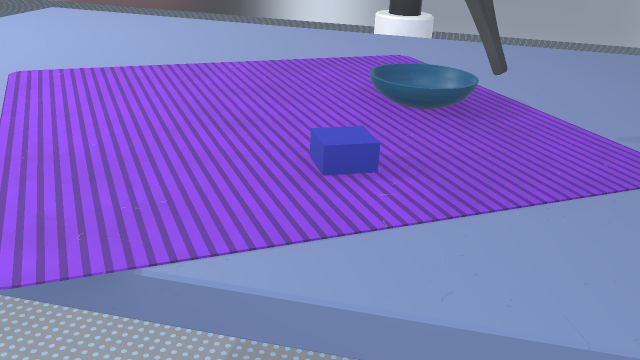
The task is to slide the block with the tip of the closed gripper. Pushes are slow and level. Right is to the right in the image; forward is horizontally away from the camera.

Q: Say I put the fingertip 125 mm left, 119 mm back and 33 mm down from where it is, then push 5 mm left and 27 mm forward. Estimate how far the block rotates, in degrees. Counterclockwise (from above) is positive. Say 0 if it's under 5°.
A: -23
